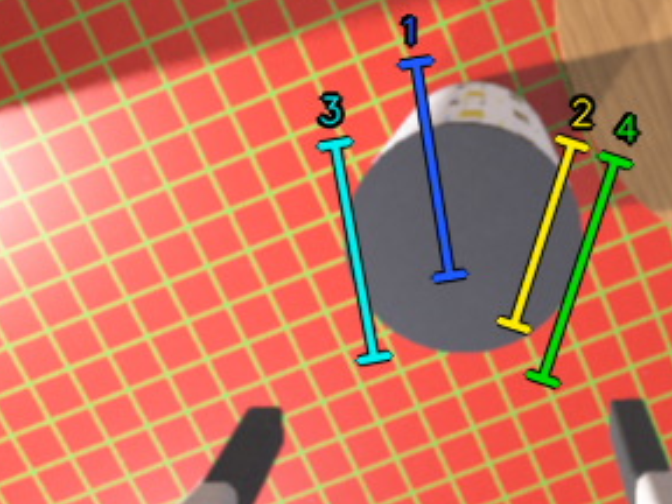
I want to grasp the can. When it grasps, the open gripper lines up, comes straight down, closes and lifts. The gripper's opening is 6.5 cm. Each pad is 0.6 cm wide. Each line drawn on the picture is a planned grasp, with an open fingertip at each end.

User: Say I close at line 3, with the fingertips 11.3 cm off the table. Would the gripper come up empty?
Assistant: Yes.
